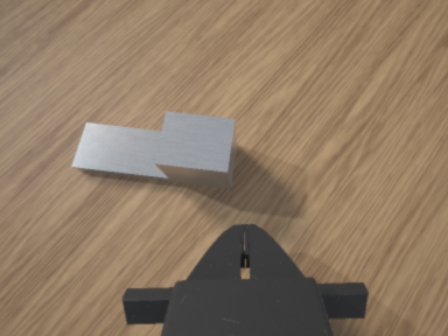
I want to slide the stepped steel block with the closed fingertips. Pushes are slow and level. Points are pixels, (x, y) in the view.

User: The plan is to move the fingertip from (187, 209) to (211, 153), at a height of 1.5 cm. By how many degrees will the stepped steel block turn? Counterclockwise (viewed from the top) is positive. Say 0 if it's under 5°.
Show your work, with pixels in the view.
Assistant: In the view, it goes mostly up.
The center of mass is at (180, 152).
The push's line passes right of the center of mass.
Pushing up, right of the center of mass, turns it counterclockwise.
Answer: 22
